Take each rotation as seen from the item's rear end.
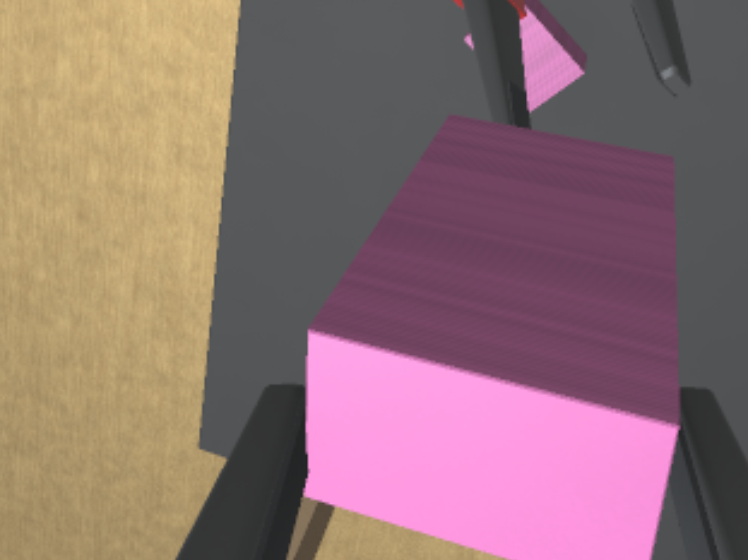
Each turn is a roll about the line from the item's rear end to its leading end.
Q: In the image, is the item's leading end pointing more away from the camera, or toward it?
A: Away
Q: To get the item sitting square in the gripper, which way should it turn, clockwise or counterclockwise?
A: Counterclockwise
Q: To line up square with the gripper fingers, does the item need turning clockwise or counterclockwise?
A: Counterclockwise
